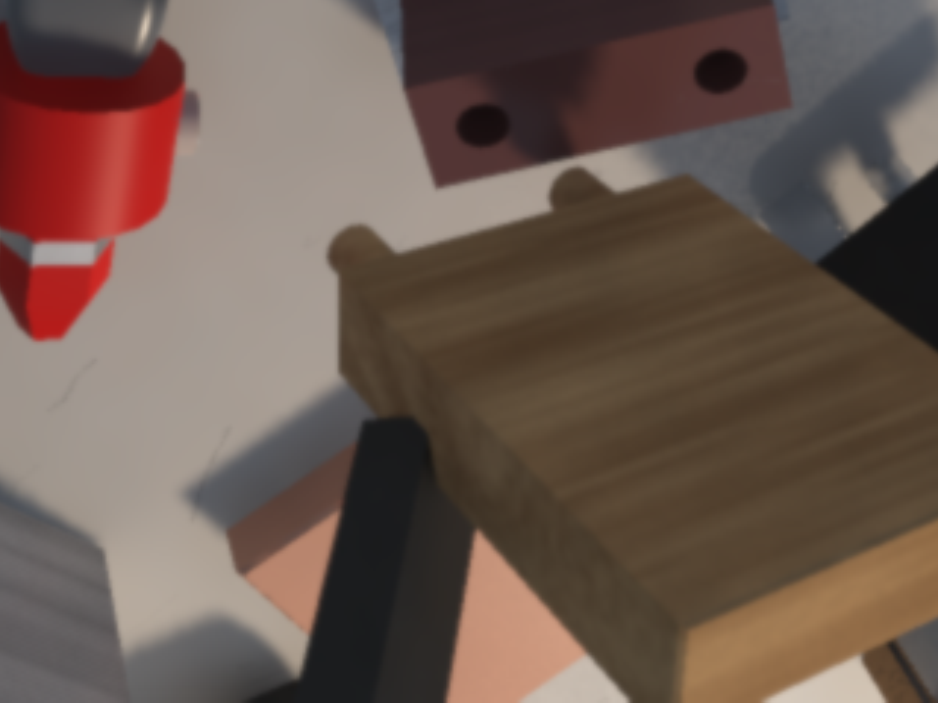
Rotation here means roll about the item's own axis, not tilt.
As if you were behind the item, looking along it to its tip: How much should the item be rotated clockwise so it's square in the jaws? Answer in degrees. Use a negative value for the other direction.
-19

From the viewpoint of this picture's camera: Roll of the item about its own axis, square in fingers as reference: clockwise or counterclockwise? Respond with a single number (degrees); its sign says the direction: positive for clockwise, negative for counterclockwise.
19

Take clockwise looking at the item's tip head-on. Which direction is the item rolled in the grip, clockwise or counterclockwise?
Counterclockwise
